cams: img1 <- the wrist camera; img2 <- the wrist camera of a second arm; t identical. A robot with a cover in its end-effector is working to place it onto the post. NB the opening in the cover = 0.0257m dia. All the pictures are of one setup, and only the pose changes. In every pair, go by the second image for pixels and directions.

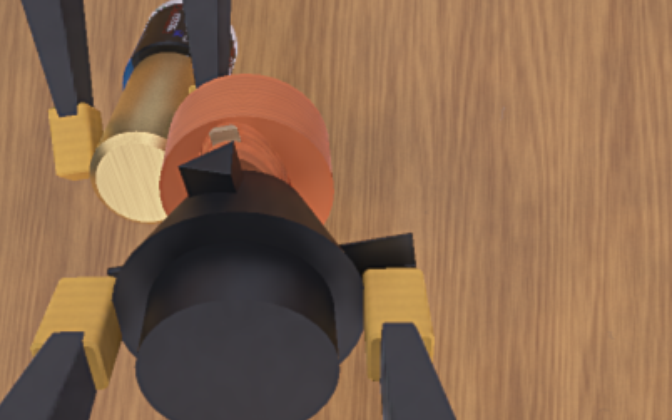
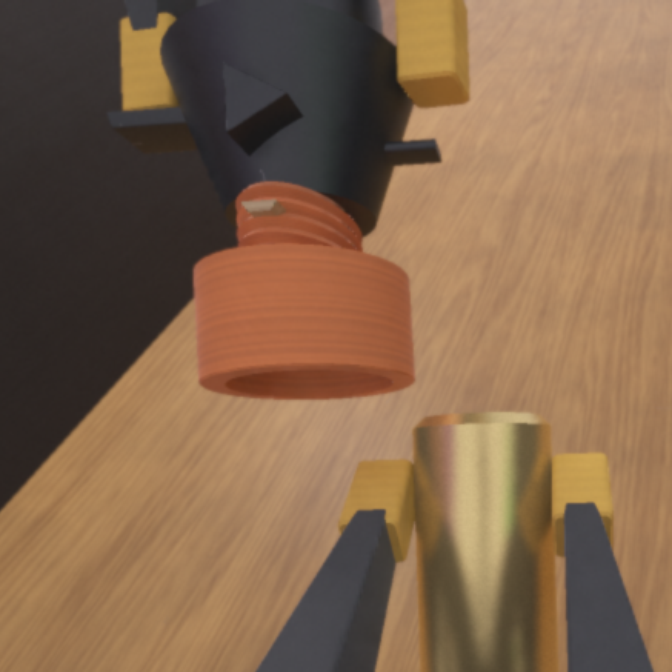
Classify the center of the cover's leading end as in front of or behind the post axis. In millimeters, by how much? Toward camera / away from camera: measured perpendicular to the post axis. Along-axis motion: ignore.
in front, 2 mm

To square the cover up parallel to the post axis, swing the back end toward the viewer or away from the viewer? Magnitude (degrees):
toward, 2.9°
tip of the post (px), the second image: (482, 417)

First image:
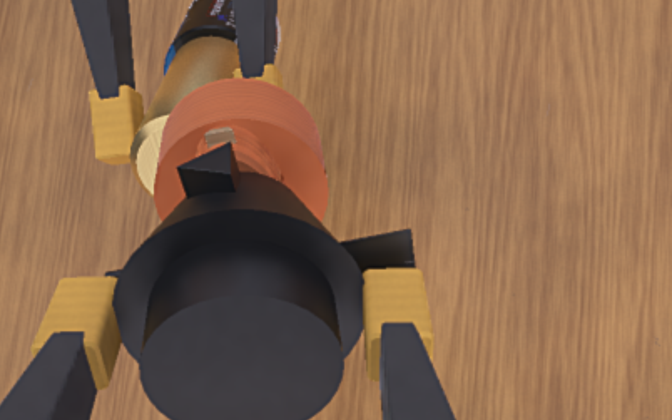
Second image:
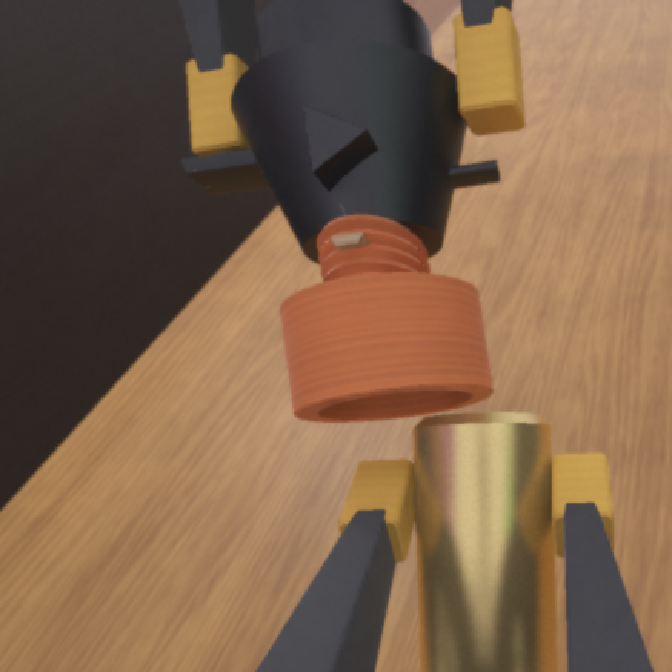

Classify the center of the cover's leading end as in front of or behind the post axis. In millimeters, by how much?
in front, 1 mm

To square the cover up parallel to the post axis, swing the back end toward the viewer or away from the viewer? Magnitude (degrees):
toward, 3.3°
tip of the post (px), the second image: (482, 417)

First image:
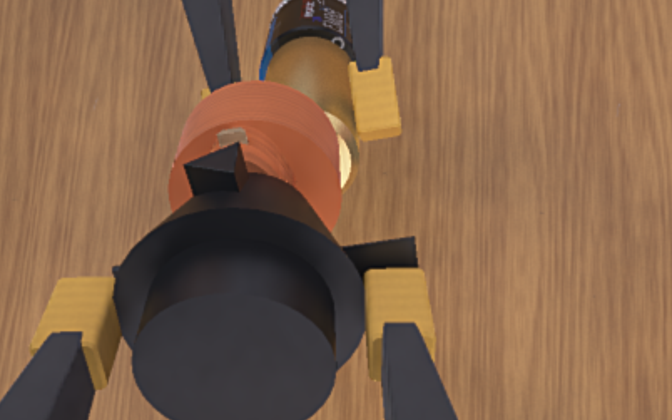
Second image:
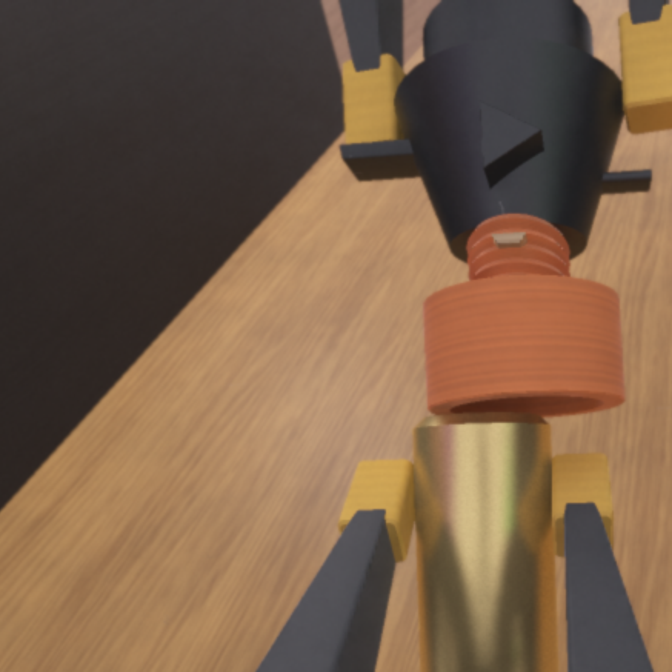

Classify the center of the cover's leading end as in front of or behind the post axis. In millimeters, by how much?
in front, 5 mm

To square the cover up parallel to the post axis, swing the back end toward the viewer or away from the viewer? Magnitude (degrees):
toward, 2.8°
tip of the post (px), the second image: (482, 417)

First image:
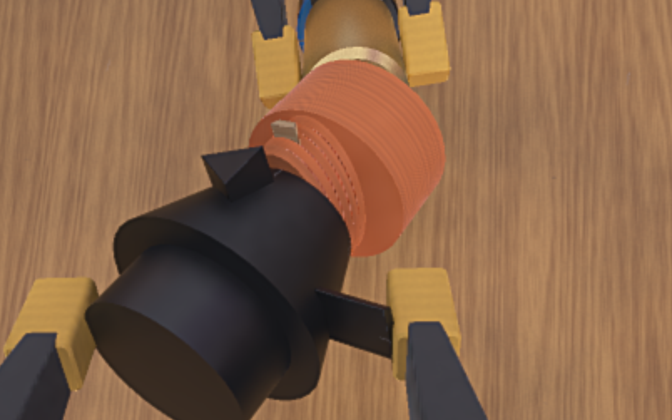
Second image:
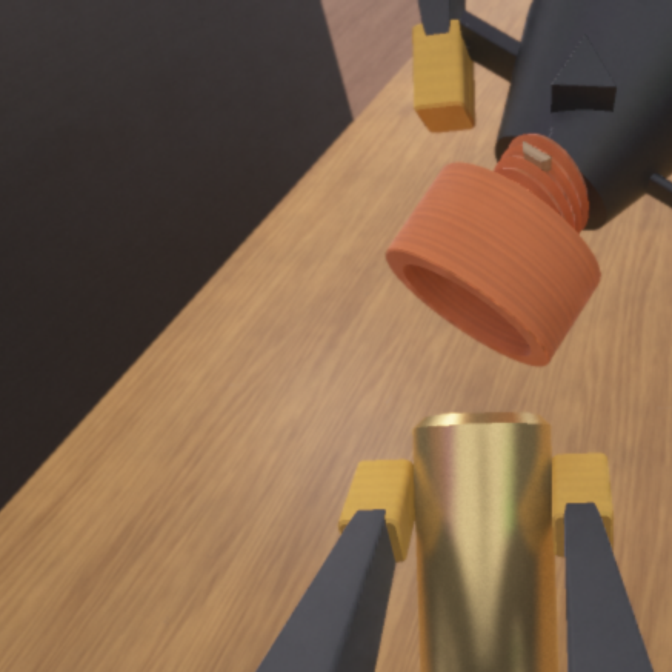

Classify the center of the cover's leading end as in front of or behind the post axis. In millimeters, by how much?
in front, 1 mm

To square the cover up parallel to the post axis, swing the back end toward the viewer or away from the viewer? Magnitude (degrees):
toward, 3.5°
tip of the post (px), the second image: (482, 417)

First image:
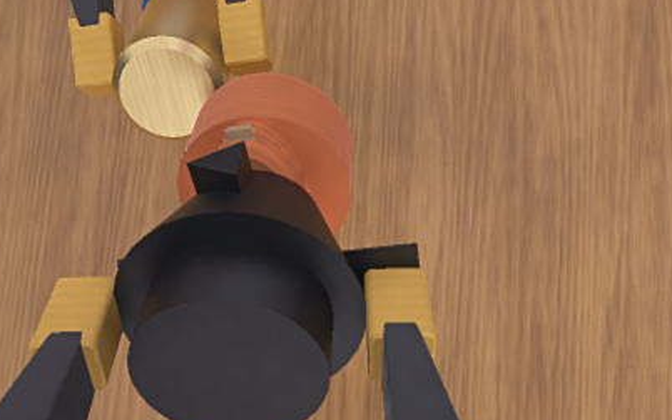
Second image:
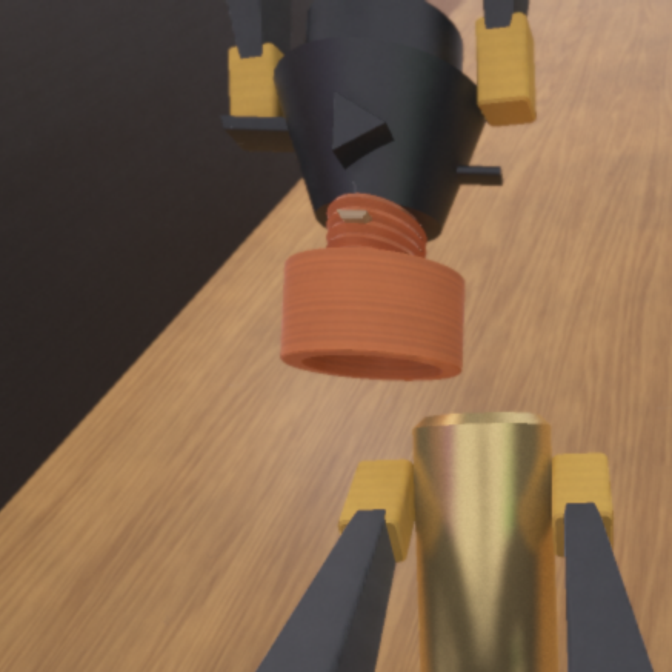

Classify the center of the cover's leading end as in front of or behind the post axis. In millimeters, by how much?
behind, 14 mm

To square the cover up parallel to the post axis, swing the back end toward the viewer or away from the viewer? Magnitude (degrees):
toward, 1.1°
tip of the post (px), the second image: (482, 417)
